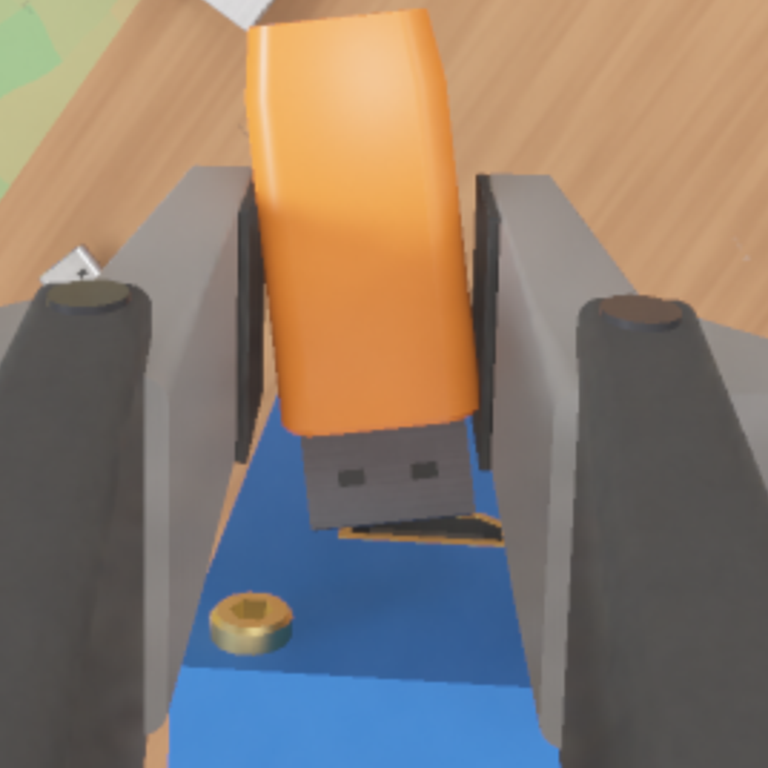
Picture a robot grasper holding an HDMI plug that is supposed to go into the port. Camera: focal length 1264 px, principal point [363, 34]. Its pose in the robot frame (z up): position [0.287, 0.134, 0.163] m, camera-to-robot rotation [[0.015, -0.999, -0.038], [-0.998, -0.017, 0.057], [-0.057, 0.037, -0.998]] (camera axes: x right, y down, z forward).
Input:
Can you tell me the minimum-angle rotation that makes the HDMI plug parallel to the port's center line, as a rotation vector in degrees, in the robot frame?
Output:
[0, 0, -8]

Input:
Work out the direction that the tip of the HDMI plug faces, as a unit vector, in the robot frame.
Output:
[-0.99, -0.12, 0.01]

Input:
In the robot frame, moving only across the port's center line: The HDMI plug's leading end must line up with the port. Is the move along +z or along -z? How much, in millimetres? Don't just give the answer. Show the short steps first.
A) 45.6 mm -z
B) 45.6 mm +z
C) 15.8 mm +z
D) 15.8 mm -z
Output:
Move right ≈ 3.1 mm, along [-0.02, -1.00, -0.01]
Move to the far side ≈ 15.8 mm, along [0.00, 0.01, -1.00]
z: 3.1 × -0.01 + 15.8 × -1.0 = -15.8 mm
Final answer: D

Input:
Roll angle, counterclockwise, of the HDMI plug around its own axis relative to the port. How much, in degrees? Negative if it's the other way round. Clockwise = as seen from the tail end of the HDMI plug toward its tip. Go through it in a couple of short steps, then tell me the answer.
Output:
Across its tip, its midline runs from [312, 521] to [474, 505]
Matched to the port, that would run from [312, 520] to [474, 506]
So it's rolled about 2° counterclockwise
Final answer: 2

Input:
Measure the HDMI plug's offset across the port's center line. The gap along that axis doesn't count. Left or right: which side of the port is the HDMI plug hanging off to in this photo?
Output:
left

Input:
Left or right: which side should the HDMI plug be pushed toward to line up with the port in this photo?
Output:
right

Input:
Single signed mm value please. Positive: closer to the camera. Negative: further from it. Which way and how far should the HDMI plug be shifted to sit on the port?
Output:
-15.8

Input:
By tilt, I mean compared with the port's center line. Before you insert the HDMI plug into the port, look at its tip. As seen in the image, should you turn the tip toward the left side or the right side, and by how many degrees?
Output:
The left side, 8 degrees

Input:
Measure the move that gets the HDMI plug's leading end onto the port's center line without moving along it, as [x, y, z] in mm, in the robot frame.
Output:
[0.0, -3.0, -15.8]

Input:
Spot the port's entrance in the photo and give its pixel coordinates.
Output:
[426, 526]

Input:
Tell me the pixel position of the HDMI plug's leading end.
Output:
[393, 513]

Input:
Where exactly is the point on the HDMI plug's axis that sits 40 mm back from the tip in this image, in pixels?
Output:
[342, 51]

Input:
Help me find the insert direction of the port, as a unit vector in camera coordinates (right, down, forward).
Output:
[-0.03, 1.00, 0.04]

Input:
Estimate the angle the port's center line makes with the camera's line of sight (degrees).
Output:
67°

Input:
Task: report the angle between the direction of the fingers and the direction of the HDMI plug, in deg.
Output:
97°

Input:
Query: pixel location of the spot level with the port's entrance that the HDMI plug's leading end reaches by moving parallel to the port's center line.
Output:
[390, 602]
